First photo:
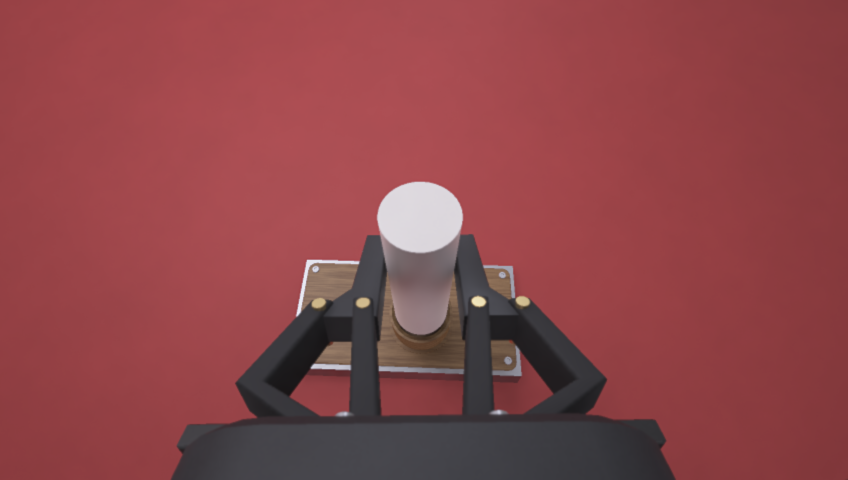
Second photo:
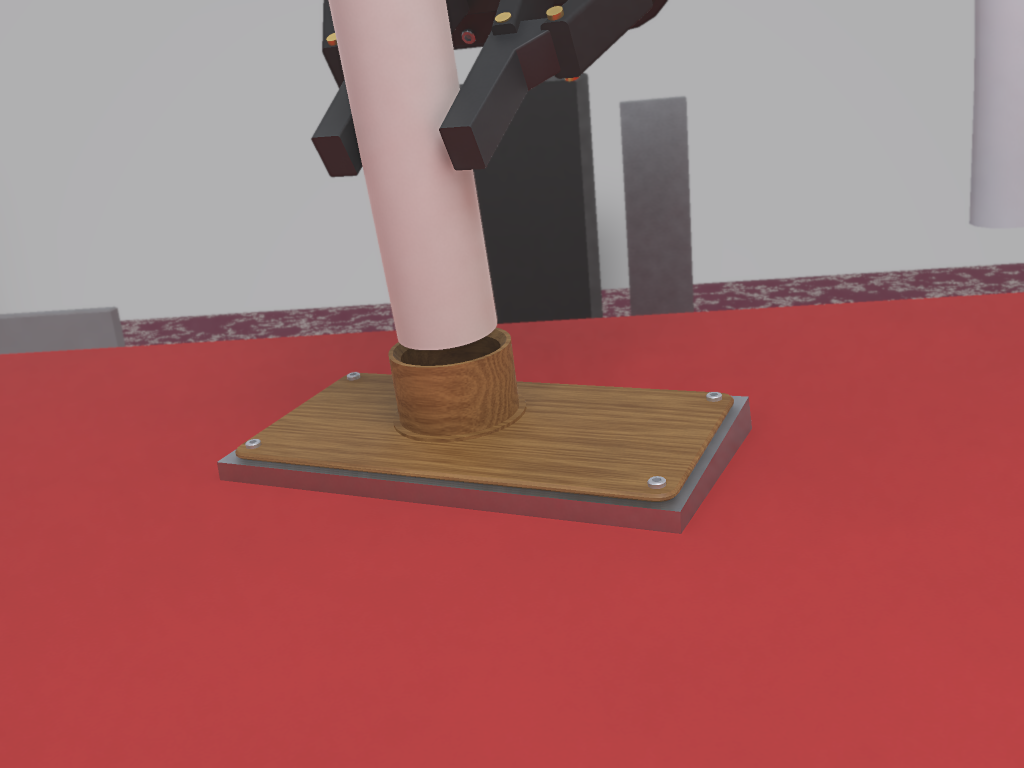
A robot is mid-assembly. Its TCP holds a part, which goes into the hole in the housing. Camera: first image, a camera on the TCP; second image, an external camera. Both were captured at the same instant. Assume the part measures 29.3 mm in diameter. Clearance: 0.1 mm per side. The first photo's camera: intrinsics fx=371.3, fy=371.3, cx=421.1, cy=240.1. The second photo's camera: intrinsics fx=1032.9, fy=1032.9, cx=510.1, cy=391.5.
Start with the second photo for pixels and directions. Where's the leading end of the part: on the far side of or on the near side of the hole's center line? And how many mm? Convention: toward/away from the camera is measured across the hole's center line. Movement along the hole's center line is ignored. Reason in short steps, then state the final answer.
The second photo: leading end at [447, 329], hole at [449, 345]
The first photo: leading end at [420, 308], hole at [420, 311]
Let g be the gap along the axis, d the offset away from the second photo's camera, and s the offset to the right in the second photo
s ≈ 0.0 mm
In the second photo it looks 4.5 mm out along the axis: 0.95 g + 0.32 d = 4.5
In the first photo it looks 1.2 mm out along the axis: 0.28 g - 0.85 d - 0.45 s = 1.2
Solving: g = 4.7 mm, d = 0.1 mm
Answer: Far side, 0.1 mm
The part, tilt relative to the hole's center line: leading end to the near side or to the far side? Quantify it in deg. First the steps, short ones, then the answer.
If it were straight, the part would be seen about 72° from end-on
It's seen about 70° from end-on
Its back end leans 72 - 70 = 2° to the near side, so its leading end points to the far side
Answer: Far side, 2 degrees
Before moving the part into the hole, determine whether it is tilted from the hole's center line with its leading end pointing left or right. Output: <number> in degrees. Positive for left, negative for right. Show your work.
Leading end at [447, 329]
50 mm back along its center line: [416, 159]
If it were straight, that would be at [421, 157]
The difference has a component of 5.4 px left
At about 3.68 px/mm, that's 5.4 / 3.68 = 1.5 mm
Its back end leans asin(1.5 / 50) = 2° that way, so its leading end points right
Answer: -2
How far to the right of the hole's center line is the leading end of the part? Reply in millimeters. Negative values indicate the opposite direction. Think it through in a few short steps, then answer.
Leading end at [447, 329], hole at [449, 345]
Gap along the axis ≈ 4.7 mm
Pushed straight in, it lands at [449, 345]
Its miss has a component of 0.2 px right
Scale that way ≈ 3.42 px/mm
Offset = 0.2 / 3.42 = 0.1 mm
Answer: +0.1
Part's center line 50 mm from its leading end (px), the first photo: [420, 270]
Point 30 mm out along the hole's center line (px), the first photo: [420, 294]
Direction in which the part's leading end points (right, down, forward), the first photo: [0.00, 0.50, 0.86]
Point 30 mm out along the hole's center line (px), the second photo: [434, 245]
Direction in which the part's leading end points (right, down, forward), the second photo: [0.14, 0.90, 0.41]
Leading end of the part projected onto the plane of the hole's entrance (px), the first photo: [420, 311]
